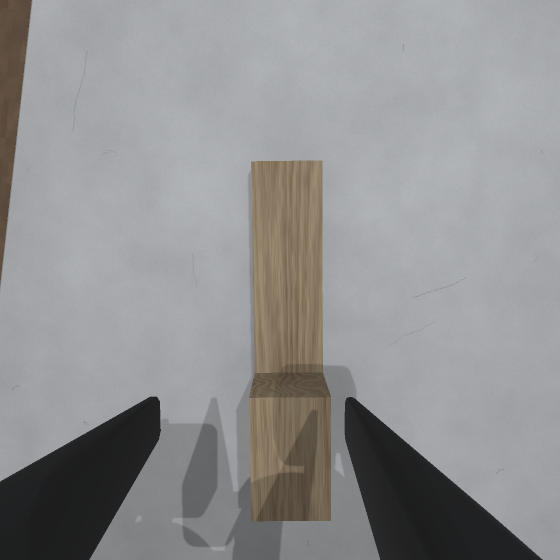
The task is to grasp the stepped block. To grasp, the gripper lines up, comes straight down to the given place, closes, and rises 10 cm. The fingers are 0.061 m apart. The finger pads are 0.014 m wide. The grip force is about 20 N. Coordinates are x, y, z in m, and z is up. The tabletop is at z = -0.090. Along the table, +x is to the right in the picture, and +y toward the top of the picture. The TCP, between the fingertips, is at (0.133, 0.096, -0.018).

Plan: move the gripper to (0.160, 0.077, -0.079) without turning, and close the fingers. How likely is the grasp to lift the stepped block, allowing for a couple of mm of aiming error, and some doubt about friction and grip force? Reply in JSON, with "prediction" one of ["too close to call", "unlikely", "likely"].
{"prediction": "too close to call"}

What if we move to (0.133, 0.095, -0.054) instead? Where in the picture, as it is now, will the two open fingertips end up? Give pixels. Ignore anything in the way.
(189, 379) and (329, 379)

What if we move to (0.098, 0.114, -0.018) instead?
(52, 363) and (238, 363)

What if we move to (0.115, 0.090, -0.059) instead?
(152, 387) and (287, 387)

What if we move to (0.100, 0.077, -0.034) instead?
(92, 444) and (251, 445)

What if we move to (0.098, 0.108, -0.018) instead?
(54, 381) and (238, 381)

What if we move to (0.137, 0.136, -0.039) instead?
(188, 291) and (348, 291)

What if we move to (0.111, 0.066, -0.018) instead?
(98, 501) and (278, 502)

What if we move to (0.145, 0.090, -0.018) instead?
(196, 434) and (380, 435)
